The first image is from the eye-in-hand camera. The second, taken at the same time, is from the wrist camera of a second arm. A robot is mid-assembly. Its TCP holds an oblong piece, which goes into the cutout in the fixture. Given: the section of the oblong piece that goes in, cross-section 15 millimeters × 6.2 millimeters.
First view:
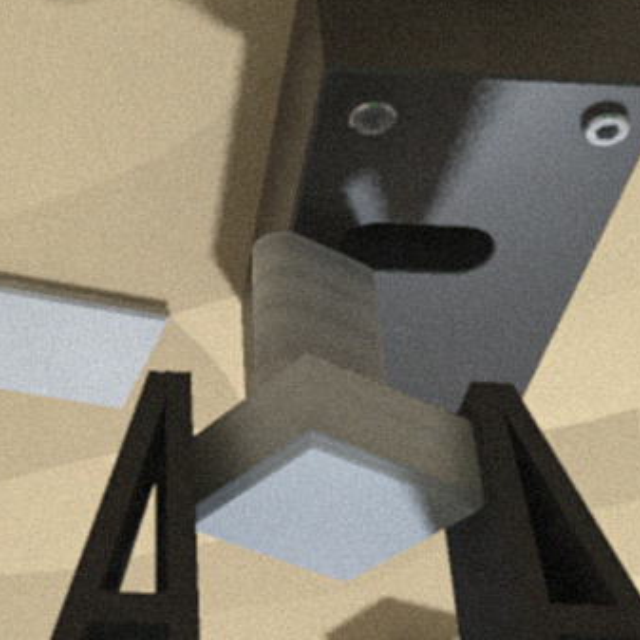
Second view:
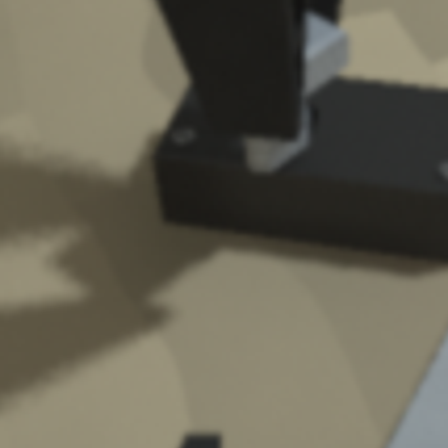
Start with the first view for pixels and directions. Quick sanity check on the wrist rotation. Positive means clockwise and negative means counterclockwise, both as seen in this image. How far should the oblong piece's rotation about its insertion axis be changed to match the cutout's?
-30°

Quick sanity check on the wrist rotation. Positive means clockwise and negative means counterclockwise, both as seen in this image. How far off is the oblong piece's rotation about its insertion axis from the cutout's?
30°

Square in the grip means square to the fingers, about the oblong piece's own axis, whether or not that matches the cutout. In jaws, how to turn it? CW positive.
-30°

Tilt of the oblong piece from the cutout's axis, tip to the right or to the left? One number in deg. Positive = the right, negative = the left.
1

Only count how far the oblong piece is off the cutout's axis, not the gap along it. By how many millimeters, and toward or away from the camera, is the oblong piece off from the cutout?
2.9 mm toward the camera.

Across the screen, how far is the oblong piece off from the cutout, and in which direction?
11.1 mm to the left

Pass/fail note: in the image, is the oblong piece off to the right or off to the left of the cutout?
Off to the left

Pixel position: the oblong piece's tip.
[314, 264]

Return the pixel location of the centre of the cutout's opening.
[415, 249]

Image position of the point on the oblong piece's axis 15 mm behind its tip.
[321, 384]

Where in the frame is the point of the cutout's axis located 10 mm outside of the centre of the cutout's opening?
[428, 325]

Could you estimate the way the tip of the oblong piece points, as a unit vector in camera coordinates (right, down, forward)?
[0.04, -0.72, 0.70]

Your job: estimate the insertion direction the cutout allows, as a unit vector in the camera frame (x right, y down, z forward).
[0.02, -0.72, 0.70]

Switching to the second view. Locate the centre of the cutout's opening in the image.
[293, 126]

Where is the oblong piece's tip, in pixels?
[278, 150]

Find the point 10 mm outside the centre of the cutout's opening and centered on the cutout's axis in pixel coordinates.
[291, 88]

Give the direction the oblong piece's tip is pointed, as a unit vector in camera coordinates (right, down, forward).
[0.06, 0.72, 0.70]

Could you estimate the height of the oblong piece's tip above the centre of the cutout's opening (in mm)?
2.8

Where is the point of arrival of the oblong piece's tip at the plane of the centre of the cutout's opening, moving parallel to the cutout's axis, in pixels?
[279, 161]

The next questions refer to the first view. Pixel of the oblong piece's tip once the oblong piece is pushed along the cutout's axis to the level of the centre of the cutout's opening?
[312, 243]

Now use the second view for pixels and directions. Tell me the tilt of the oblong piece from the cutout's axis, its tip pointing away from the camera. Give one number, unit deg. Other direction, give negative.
1
